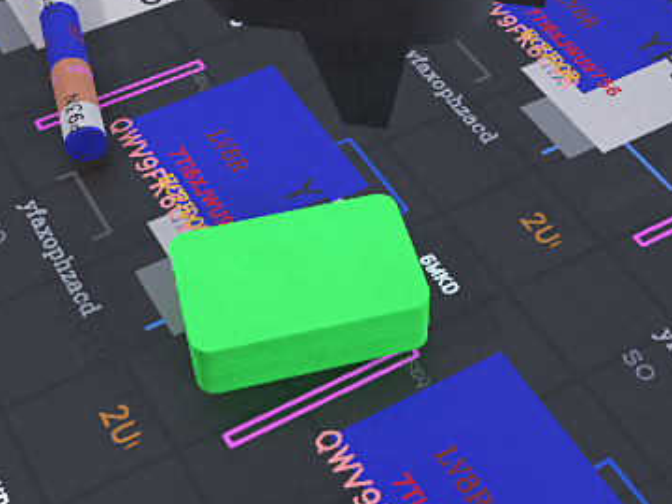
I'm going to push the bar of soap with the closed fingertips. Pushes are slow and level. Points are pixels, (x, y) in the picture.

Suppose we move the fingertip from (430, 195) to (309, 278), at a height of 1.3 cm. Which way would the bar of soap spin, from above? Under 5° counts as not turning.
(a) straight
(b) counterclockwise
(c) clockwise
a

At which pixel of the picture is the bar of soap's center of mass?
(299, 290)

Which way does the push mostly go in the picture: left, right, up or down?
left
